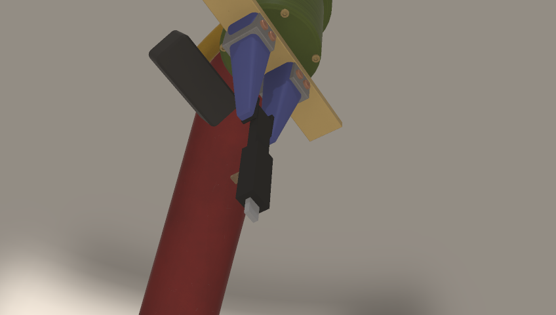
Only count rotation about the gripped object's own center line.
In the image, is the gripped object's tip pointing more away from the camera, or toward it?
toward

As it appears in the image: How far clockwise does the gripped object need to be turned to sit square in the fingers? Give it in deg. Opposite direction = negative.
0
